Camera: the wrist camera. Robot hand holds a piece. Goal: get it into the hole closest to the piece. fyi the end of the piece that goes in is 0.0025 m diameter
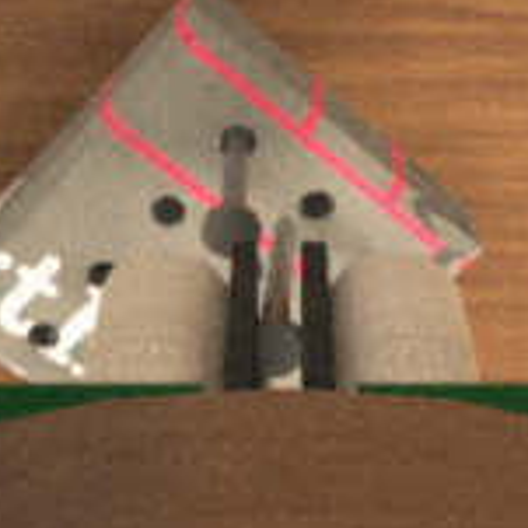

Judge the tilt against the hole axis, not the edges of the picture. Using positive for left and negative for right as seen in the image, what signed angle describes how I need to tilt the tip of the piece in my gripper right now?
2°

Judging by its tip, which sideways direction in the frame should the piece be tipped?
Left

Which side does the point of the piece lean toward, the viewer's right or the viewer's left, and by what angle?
The viewer's right, 2°

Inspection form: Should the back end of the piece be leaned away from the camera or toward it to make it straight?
The back end should be leaned 6° away from the camera.

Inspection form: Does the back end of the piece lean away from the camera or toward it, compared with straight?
The back end leans 6° toward the camera.

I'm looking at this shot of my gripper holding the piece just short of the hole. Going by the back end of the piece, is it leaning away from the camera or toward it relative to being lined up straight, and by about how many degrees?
Toward the camera, 6°

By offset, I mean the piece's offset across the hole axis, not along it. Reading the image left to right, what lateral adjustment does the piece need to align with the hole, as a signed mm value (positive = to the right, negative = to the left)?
+3.4 mm

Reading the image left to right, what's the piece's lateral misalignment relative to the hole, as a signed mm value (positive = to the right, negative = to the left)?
-3.4 mm
